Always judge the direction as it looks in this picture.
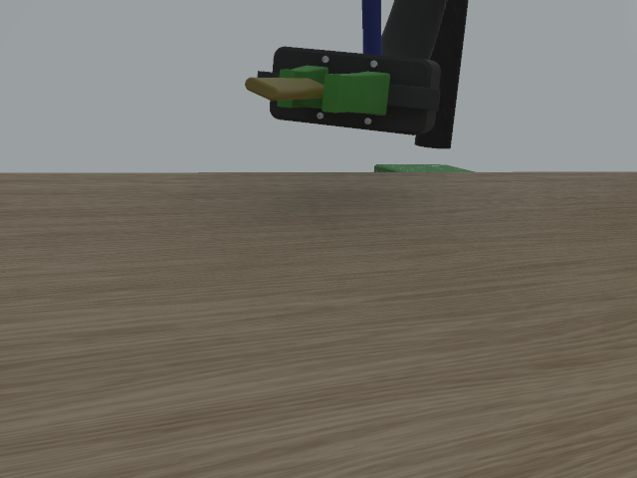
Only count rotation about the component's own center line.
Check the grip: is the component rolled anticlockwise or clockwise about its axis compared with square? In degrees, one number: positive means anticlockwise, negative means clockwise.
-17
